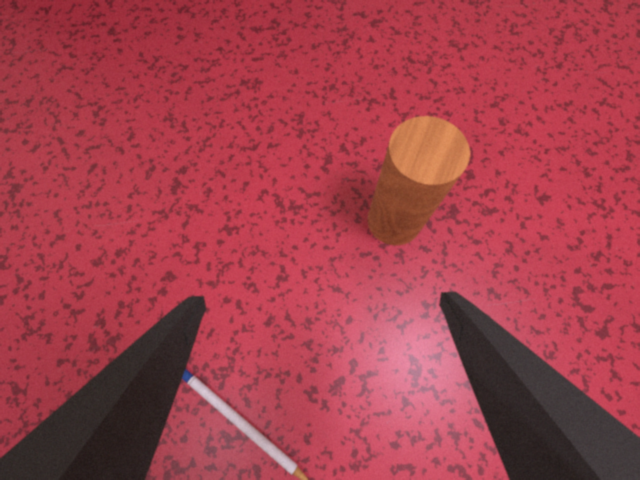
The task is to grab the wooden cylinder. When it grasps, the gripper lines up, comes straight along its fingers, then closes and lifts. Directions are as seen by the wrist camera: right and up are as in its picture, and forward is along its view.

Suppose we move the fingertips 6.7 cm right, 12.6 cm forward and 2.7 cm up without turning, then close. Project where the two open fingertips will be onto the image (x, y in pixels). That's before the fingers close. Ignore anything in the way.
(350, 235) and (471, 233)

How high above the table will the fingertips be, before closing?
4.9 cm

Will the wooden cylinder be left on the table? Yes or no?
Yes
